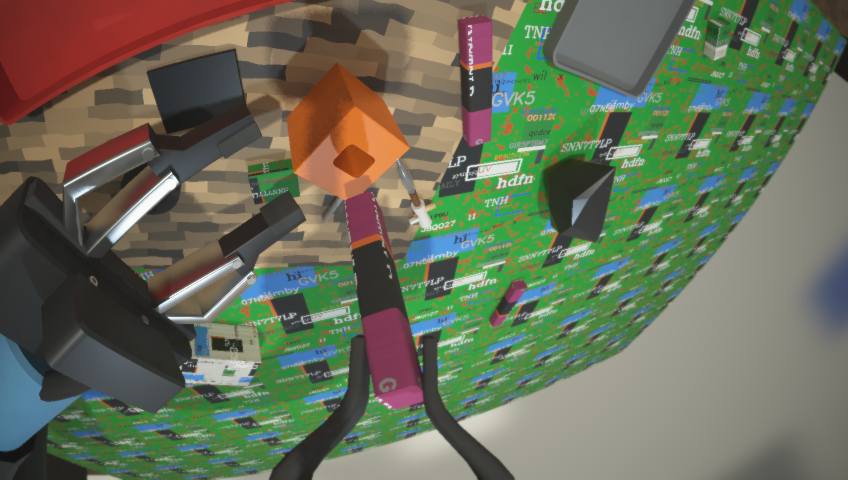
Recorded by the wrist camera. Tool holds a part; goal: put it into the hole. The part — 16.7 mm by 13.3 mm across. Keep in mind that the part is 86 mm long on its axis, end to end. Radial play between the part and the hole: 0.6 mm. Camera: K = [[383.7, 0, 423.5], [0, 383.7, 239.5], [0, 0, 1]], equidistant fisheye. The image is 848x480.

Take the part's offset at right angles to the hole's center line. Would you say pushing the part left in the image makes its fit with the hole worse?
Yes

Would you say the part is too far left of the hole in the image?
Yes

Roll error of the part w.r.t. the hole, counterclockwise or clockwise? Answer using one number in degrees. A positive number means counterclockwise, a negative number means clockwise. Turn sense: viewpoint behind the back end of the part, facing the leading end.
-25

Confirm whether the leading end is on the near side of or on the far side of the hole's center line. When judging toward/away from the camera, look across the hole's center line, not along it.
far side

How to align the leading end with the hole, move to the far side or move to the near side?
near side

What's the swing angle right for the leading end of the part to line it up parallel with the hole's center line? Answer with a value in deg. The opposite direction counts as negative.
-6

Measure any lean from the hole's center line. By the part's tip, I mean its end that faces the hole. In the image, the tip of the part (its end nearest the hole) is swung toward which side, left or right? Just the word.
right

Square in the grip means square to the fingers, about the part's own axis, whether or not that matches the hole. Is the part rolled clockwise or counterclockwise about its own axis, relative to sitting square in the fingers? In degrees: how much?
counterclockwise, 15 degrees

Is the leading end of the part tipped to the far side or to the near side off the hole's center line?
far side

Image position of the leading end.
(363, 208)

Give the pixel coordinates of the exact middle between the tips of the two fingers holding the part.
(395, 341)

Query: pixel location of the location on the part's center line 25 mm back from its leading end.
(371, 250)

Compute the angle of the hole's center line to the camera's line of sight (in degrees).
38 degrees

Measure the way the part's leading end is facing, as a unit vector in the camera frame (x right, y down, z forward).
[-0.23, -0.72, 0.66]

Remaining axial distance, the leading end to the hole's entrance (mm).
26.8 mm

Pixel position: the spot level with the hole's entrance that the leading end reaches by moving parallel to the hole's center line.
(351, 171)

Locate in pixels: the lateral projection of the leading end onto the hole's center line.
(367, 198)
